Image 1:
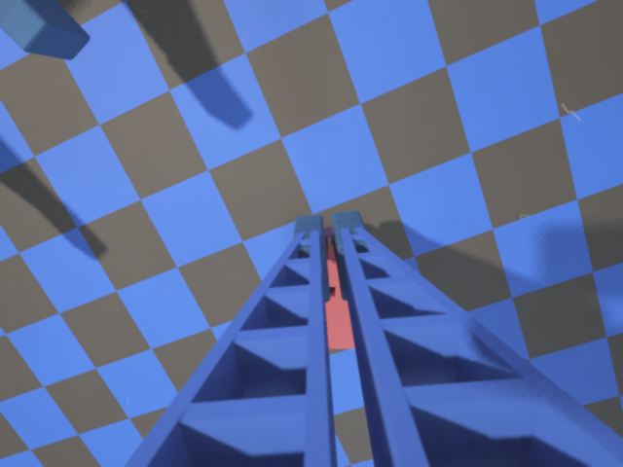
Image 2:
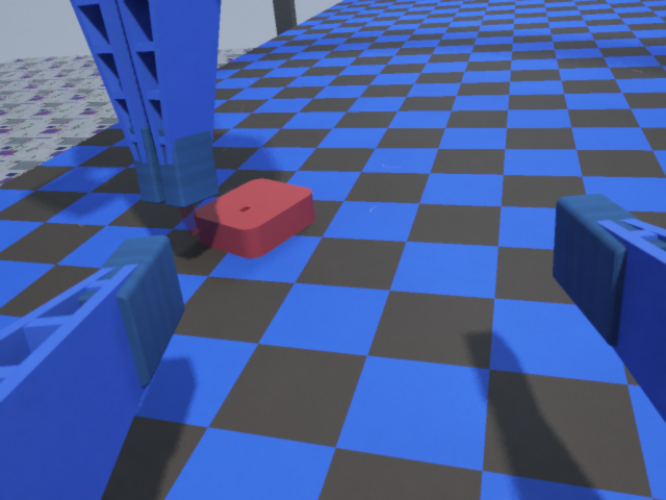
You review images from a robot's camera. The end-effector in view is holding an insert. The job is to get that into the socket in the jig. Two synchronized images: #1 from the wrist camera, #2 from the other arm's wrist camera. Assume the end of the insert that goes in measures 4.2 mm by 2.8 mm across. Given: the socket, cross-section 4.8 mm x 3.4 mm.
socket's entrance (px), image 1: [331, 291]
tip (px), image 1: [328, 230]
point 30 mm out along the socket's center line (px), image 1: [331, 325]
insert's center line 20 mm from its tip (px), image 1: [329, 242]
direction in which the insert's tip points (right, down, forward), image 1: [0.01, -0.24, 0.97]
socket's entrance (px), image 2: [244, 208]
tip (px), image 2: [194, 233]
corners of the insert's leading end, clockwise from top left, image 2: [188, 235], [195, 230], [200, 231], [193, 235]
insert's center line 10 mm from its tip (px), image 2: [187, 211]
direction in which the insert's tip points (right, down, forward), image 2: [0.16, 0.86, 0.49]
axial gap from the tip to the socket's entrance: 2.6 mm
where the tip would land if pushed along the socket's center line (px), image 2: [195, 238]
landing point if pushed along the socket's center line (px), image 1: [328, 229]
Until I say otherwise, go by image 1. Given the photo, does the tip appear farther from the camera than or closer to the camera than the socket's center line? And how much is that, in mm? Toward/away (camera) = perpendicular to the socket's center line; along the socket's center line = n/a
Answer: 30.8 mm closer
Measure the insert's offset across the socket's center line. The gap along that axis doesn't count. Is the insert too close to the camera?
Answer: Yes.
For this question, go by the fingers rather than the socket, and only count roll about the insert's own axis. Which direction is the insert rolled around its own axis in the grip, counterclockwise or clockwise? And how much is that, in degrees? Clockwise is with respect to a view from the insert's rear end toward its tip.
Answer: Hard to tell from this view: somewhere between 11° clockwise and 18° counterclockwise. I'd look again from closer, or from another side.
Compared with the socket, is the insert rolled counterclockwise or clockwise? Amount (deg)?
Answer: Hard to tell from this view: somewhere between 4° clockwise and 25° counterclockwise. A closer look or another angle would help.
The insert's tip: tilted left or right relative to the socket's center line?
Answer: left
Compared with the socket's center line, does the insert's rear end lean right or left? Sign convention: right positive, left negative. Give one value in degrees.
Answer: 3
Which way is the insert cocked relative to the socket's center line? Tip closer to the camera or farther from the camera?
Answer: farther
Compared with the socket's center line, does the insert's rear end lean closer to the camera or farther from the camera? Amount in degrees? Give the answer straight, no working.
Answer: 3° closer
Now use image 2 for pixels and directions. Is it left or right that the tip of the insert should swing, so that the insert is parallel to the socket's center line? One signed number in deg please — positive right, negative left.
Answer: -4
